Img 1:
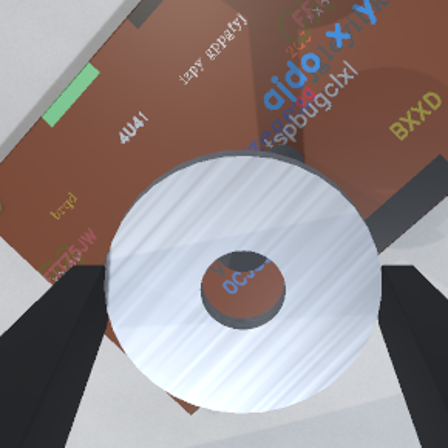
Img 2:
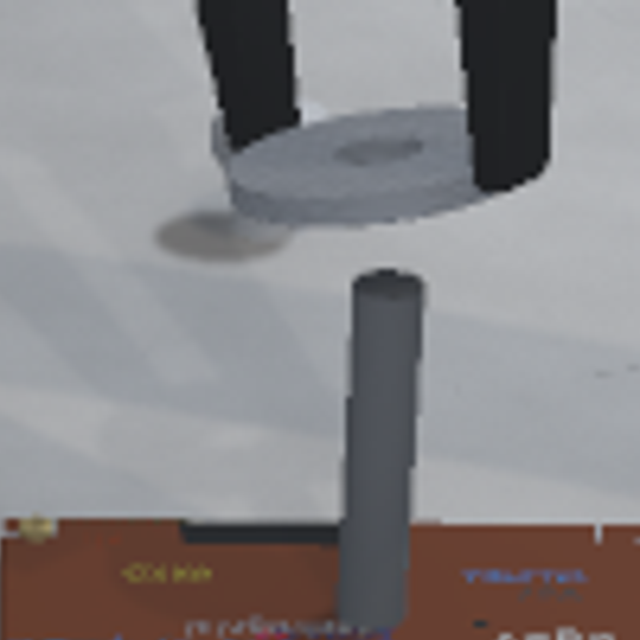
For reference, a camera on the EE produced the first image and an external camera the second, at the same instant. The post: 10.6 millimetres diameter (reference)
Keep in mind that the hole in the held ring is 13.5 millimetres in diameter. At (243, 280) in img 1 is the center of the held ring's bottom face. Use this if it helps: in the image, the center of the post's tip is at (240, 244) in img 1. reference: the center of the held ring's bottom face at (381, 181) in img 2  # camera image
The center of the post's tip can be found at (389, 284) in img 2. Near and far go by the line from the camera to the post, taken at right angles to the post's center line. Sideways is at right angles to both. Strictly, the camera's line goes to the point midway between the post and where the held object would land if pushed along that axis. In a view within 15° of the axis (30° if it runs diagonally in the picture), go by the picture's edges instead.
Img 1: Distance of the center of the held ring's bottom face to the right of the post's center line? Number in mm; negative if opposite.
3.1
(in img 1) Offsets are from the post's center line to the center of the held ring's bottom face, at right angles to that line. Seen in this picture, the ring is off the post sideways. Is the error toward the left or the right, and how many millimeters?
Toward the right, 3.1 mm
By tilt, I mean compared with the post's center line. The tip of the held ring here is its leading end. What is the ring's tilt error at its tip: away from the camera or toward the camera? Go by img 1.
The tip is off by 6° away from the camera.
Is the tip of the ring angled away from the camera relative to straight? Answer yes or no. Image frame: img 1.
yes
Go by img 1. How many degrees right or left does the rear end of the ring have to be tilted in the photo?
9° left.
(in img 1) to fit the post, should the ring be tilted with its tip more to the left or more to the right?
right
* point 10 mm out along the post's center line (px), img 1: (229, 265)
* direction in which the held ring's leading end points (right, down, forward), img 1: [0.00, -0.29, 0.96]
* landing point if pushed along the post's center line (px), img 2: (376, 276)
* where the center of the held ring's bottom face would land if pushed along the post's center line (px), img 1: (258, 248)
